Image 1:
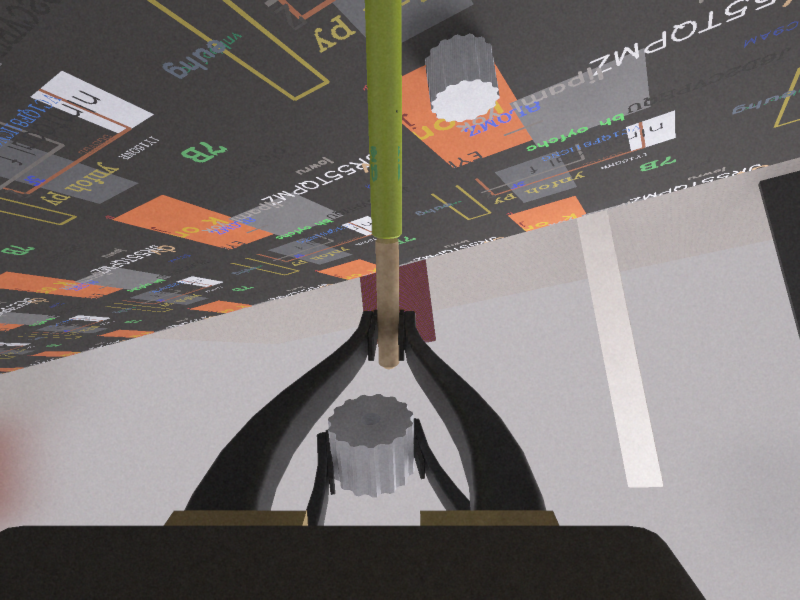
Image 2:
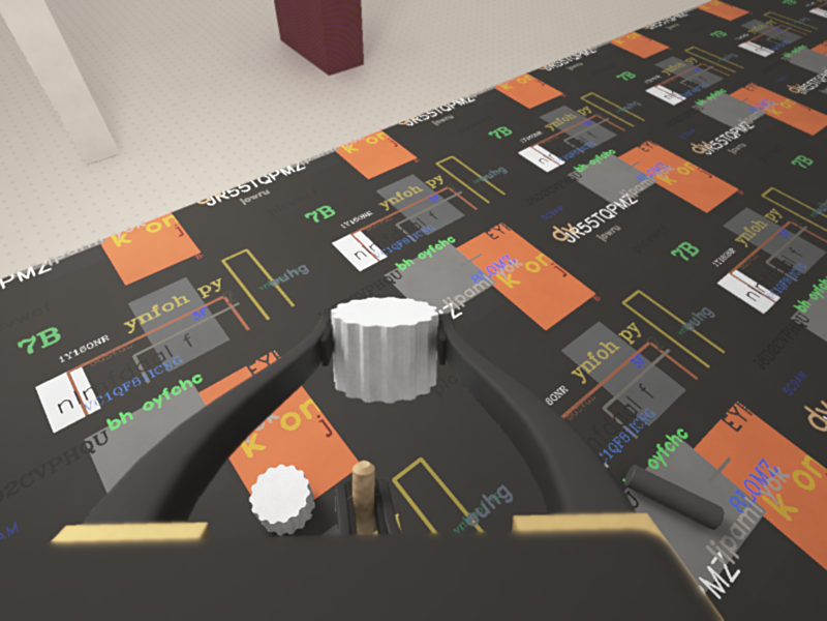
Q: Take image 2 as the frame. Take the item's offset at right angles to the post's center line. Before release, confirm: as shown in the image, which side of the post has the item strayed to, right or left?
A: Right
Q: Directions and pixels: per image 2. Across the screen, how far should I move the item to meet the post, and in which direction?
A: 6.3 mm to the left
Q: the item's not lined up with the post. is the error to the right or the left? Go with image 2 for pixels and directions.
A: to the right
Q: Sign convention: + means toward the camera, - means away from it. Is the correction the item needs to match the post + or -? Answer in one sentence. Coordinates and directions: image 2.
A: The correction is +.
